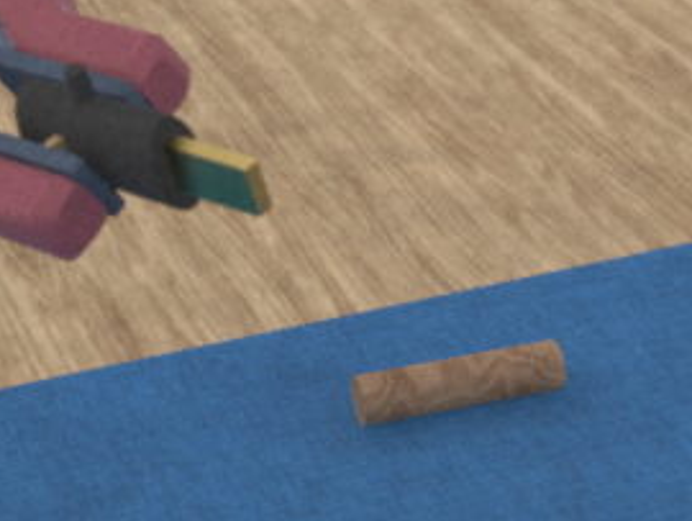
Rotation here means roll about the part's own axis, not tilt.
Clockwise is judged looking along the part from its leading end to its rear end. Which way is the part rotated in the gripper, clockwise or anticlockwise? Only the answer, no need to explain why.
clockwise
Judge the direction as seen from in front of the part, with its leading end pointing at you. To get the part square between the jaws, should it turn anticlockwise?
yes
